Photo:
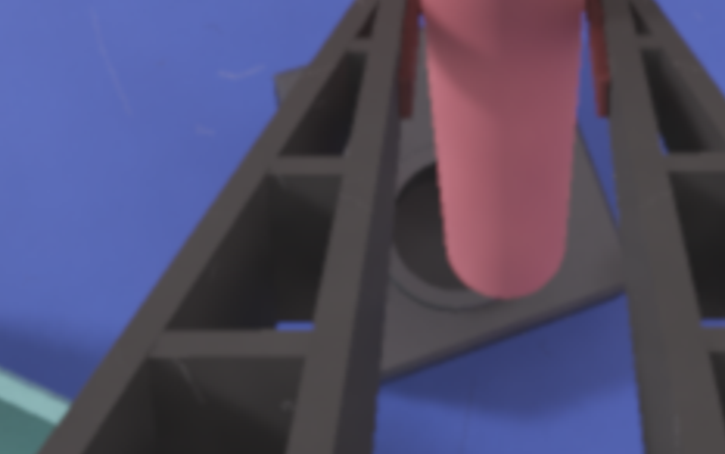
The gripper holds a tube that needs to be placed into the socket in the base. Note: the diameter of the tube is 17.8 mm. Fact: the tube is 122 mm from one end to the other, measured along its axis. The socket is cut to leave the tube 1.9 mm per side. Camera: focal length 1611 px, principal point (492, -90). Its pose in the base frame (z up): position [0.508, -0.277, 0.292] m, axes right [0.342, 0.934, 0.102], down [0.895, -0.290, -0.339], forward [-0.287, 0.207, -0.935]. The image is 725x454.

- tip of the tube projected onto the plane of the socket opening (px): (491, 259)
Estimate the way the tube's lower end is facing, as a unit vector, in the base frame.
[0.22, 0.04, -0.98]
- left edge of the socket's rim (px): (390, 222)
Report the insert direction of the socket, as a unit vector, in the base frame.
[0.00, 0.00, -1.00]
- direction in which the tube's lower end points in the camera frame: [0.01, 0.51, 0.86]
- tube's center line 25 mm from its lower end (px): (505, 178)
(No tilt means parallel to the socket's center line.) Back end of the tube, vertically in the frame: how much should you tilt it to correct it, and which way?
11°, down
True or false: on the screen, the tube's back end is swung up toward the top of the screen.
True
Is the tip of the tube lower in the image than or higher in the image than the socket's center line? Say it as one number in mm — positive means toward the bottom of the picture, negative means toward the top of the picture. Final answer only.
+5.7
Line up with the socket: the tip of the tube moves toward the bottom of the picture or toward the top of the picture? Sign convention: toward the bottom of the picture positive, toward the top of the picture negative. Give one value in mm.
-5.7
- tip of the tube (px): (505, 240)
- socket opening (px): (456, 223)
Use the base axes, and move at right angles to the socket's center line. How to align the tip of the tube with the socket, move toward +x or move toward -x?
-x
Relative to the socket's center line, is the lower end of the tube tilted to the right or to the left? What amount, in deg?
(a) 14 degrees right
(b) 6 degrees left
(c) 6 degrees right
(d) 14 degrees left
c
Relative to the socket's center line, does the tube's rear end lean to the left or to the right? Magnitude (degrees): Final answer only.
6 degrees left
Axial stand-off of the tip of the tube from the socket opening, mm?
Can't tell exactly from nearly end-on: probably 4 to 32 mm. A look from the side would help.
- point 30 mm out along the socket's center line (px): (472, 191)
